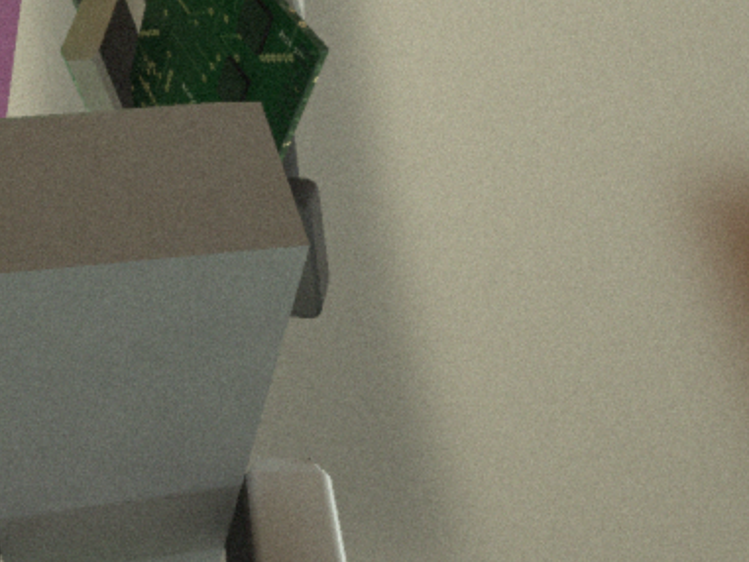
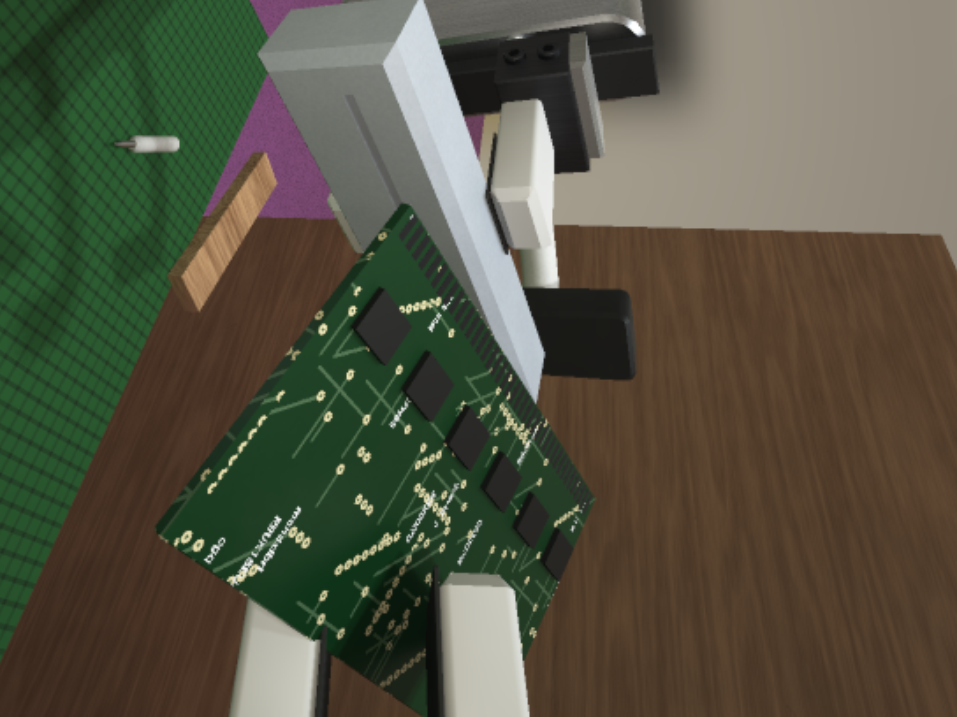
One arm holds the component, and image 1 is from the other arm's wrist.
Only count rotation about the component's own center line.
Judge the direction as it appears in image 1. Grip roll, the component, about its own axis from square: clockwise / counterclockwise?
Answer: Clockwise

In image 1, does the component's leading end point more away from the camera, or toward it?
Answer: Toward
